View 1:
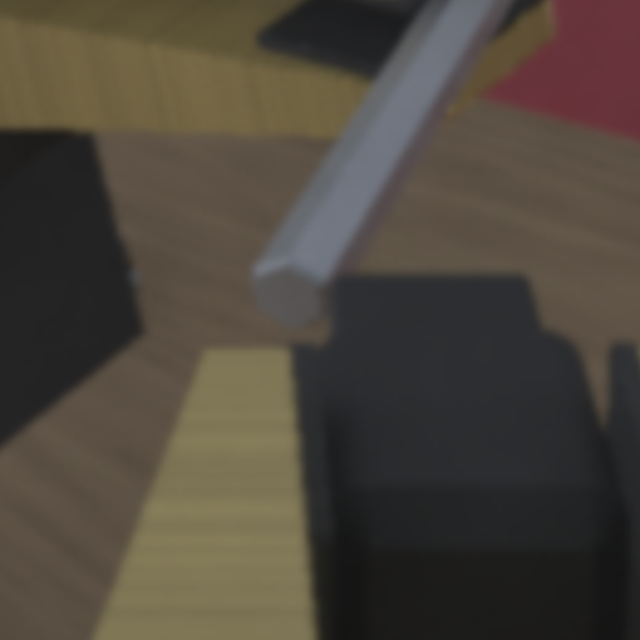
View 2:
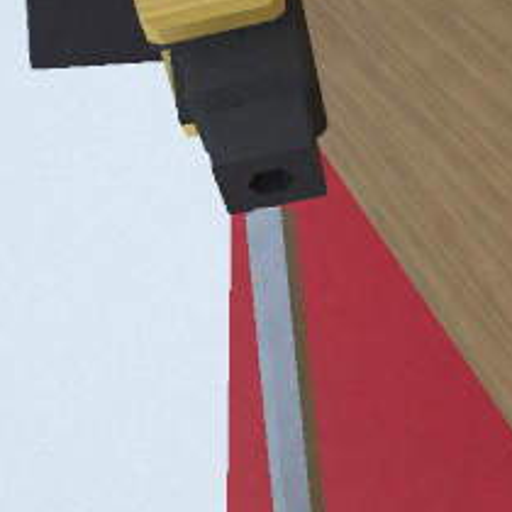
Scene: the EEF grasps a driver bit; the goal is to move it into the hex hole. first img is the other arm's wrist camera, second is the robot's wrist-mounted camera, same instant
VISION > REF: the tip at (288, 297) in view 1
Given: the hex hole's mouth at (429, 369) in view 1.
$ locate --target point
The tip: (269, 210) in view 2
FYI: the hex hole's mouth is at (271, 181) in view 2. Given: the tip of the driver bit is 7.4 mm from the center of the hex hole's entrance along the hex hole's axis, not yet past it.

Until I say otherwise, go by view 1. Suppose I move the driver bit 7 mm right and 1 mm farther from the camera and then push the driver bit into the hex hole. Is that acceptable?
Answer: Not yet. Tilt the driver bit's back end 22 deg left and 3 deg farther from the camera, pivoting on its tip. Then make that move, and guide it straight in.
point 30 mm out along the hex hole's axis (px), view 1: (387, 126)
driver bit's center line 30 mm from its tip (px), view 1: (440, 49)
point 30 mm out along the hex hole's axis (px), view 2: (318, 453)
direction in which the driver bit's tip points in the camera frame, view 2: [-0.08, -0.98, 0.16]
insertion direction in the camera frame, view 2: [-0.11, -0.85, 0.52]
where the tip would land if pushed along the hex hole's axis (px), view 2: (258, 147)
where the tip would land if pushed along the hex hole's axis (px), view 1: (293, 366)
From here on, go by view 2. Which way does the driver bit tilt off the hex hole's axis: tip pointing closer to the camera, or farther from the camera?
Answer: closer
